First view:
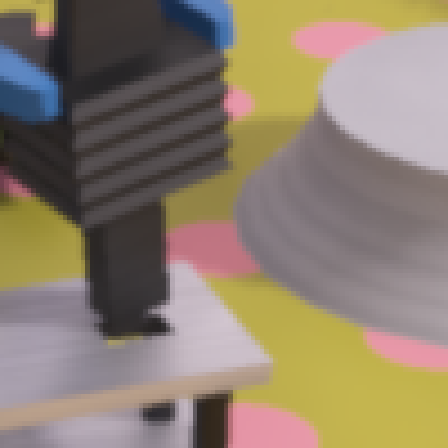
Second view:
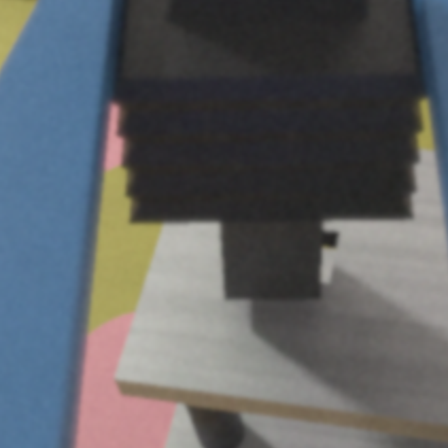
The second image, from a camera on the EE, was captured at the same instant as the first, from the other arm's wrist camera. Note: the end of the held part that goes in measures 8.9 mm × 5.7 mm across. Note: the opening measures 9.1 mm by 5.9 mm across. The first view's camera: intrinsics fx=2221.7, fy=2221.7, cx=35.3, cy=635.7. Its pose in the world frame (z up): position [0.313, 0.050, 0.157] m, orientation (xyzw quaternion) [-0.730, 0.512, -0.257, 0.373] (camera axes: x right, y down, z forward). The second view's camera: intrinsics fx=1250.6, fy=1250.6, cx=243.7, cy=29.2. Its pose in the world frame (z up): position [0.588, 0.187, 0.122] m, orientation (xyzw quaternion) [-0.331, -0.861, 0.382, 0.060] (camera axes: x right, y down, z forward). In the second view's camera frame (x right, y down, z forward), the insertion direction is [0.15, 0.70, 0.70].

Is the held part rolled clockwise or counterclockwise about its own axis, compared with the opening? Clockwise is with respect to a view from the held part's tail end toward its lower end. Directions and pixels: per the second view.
counterclockwise

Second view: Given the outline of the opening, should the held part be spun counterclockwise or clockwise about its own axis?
clockwise

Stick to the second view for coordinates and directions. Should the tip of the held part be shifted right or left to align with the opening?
right

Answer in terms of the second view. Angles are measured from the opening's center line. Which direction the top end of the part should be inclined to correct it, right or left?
It should be inclined to the left.

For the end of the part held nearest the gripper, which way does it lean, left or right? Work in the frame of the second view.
right

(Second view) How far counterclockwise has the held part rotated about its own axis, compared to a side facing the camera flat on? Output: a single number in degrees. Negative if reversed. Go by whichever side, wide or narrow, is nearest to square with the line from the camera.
0

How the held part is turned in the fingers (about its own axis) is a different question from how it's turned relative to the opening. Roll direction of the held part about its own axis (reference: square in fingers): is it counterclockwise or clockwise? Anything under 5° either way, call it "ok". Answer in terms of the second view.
ok

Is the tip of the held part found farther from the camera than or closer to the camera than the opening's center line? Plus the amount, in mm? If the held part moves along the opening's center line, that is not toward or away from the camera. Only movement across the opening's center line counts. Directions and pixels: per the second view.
3.1 mm closer

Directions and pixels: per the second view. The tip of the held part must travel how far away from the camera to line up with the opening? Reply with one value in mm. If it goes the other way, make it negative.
3.1
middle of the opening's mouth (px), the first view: (134, 328)
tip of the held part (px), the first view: (129, 306)
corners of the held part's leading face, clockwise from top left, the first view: (90, 309), (145, 285), (169, 303), (113, 327)
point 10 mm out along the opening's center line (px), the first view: (136, 256)
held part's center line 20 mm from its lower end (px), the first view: (118, 167)
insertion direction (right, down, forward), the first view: [0.01, 0.81, 0.59]
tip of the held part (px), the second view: (272, 275)
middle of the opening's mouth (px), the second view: (288, 251)
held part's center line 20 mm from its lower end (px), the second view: (269, 133)
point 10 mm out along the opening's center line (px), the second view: (274, 188)
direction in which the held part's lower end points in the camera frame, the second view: [0.03, 0.72, 0.69]
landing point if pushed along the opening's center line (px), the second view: (273, 282)
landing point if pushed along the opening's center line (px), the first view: (129, 314)
